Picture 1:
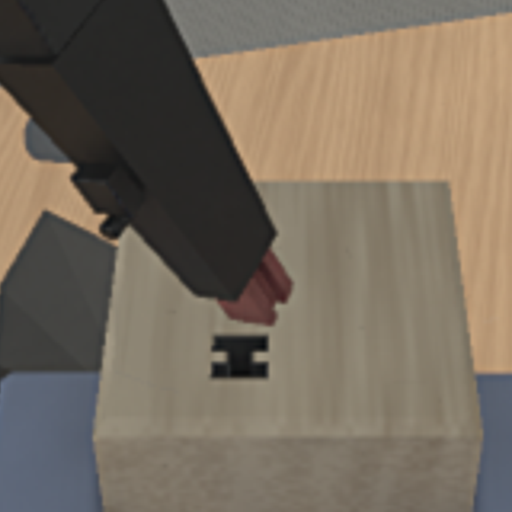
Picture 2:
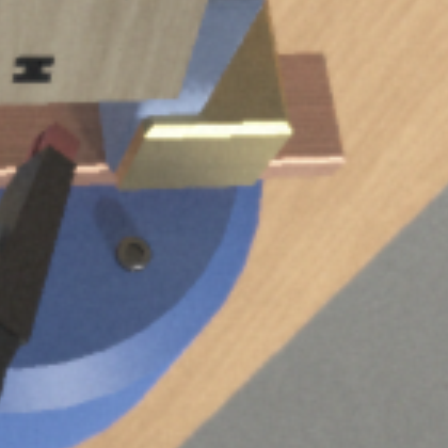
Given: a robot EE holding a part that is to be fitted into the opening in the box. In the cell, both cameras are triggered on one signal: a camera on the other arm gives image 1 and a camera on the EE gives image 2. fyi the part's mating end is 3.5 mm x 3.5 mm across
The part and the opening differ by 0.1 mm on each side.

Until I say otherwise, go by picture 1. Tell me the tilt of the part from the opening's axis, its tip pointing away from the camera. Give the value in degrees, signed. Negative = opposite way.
-2
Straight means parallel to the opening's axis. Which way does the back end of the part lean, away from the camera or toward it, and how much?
Away from the camera, 2 degrees.
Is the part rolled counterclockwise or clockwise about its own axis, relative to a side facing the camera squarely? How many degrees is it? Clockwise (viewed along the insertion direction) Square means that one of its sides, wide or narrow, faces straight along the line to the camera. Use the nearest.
counterclockwise, 35°
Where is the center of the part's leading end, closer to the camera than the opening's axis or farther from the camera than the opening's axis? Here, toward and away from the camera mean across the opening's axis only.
closer
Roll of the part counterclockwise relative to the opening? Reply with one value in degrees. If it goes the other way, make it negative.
-29
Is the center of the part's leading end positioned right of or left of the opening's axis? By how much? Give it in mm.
right, 2 mm
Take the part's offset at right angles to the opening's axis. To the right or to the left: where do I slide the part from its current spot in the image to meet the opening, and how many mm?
To the left, 2 mm
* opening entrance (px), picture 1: x=240, y=356
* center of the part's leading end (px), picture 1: x=266, y=308
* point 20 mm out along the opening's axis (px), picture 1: x=232, y=149
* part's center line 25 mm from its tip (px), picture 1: x=79, y=34
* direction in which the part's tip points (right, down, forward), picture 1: [0.41, 0.71, 0.57]
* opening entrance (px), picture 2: x=33, y=69
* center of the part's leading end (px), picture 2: x=59, y=134
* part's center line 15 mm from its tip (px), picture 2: x=15, y=243
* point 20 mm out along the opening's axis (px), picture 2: x=59, y=223
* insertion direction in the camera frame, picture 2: [-0.06, -0.81, 0.59]
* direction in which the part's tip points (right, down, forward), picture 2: [0.36, -0.74, 0.57]
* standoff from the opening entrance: 7 mm
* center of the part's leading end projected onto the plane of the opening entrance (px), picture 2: x=49, y=81
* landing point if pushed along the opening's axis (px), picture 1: x=267, y=377
